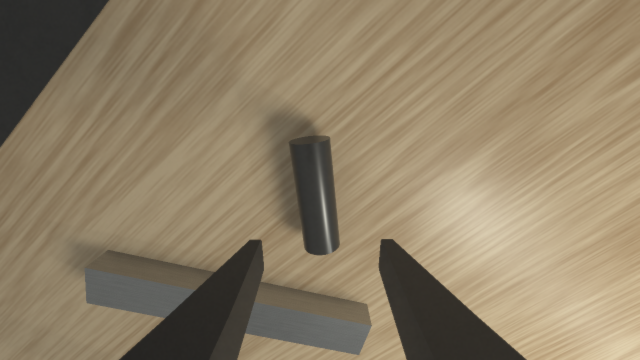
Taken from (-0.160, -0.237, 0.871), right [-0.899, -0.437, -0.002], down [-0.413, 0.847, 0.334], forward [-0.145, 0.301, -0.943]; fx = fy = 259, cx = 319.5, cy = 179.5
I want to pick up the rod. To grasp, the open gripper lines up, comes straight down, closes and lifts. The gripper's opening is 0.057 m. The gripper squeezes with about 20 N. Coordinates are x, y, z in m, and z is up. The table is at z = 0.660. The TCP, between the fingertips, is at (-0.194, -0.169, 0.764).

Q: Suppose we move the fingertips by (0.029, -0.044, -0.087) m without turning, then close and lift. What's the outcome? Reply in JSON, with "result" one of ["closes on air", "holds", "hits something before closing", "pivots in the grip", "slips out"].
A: {"result": "closes on air"}

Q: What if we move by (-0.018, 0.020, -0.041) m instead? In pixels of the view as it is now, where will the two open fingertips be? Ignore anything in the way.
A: (289, 249) and (374, 249)

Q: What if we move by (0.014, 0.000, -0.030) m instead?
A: (252, 214) and (348, 214)
